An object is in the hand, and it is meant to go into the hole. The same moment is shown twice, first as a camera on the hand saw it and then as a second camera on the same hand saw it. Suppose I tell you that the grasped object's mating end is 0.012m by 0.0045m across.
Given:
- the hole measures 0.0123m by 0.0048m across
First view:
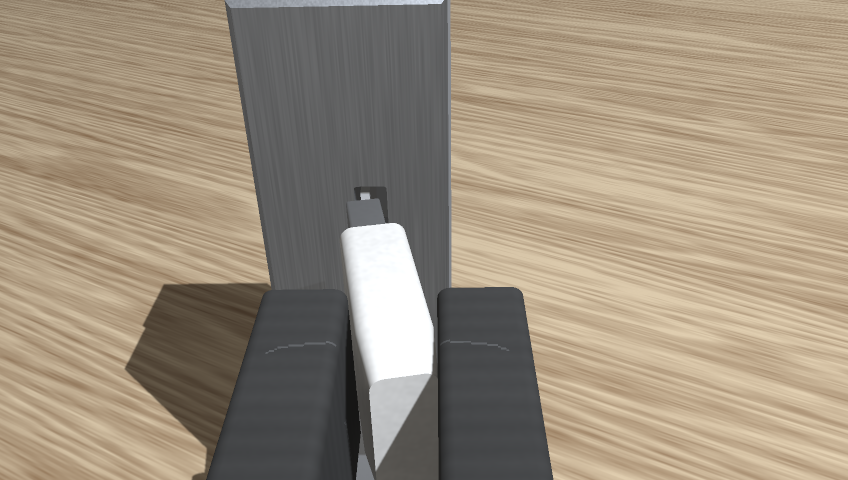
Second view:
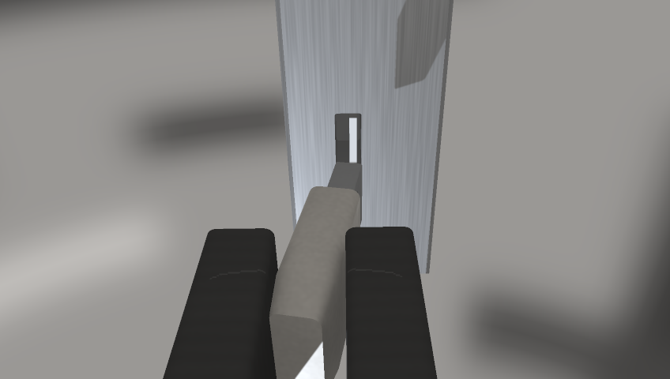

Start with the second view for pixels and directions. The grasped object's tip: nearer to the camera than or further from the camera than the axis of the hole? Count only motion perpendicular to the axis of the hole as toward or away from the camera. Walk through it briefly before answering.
The second view: tip at [349, 191], hole at [348, 143]
The first view: tip at [365, 237], hole at [372, 222]
Let g be the gap along the axis, d the offset away from the second view's camera, and s the offset to the right in the second view
s ≈ 0.0 mm
In the second view it looks 8.3 mm out along the axis: 0.5 g + 0.87 d = 8.3
In the first view it looks 2.1 mm out along the axis: 0.52 g - 0.84 d + 0.15 s = 2.1
Solving: g = 10.1 mm, d = 3.7 mm
Answer: Further
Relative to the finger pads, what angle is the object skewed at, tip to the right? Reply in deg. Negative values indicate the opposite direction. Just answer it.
+11
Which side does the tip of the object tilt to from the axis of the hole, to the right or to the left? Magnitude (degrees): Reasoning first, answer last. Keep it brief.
Tip at [349, 191]
30 mm back along its center line: [310, 318]
If it were straight, that would be at [352, 319]
The difference has a component of 41.2 px to the left
At about 7.53 px/mm, that's 41.2 / 7.53 = 5.5 mm
Its rear end leans asin(5.5 / 30) = 11° that way, so its tip points to the right
Answer: Right, 11°
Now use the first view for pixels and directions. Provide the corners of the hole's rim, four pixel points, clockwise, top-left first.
[353, 186], [386, 186], [390, 256], [359, 256]
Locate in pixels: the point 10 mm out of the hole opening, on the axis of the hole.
[367, 259]
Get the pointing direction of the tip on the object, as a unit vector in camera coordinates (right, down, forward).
[-0.17, -0.52, 0.84]
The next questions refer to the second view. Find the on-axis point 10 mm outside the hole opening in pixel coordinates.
[348, 172]
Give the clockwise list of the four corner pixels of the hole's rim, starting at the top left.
[334, 113], [361, 113], [361, 171], [336, 171]
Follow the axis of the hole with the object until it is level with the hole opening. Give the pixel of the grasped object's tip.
[348, 160]
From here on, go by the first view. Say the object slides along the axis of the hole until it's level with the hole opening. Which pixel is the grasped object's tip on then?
[370, 200]
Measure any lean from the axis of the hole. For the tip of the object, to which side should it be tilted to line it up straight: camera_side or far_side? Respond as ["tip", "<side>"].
["tip", "camera_side"]
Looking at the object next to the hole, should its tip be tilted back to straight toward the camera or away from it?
Its tip should be tilted back toward the camera.
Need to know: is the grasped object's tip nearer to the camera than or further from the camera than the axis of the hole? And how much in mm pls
Nearer, 3.7 mm
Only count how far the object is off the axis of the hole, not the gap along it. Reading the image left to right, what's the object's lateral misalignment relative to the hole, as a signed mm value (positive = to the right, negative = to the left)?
-0.7 mm
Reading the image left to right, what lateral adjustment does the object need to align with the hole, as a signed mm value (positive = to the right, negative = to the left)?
+0.7 mm
